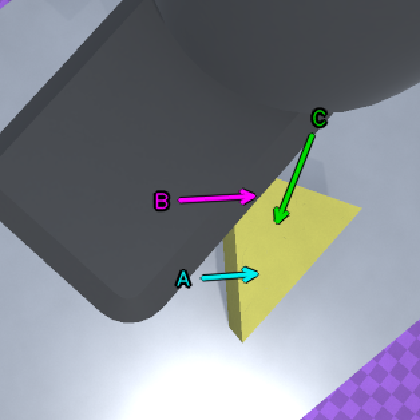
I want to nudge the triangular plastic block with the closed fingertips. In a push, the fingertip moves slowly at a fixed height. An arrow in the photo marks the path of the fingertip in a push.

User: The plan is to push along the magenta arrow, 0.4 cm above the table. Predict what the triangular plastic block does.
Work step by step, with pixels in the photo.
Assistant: The push goes from (180, 200) to (252, 196).
In the photo, it goes mostly right.
The center of mass is at (268, 236). Projected to the push's height, it's at (261, 236).
The push's line passes above the center of mass.
Pushing right, above the center of mass, turns it clockwise.
Answer: It slides, and turns clockwise by about 30° (seen from above).
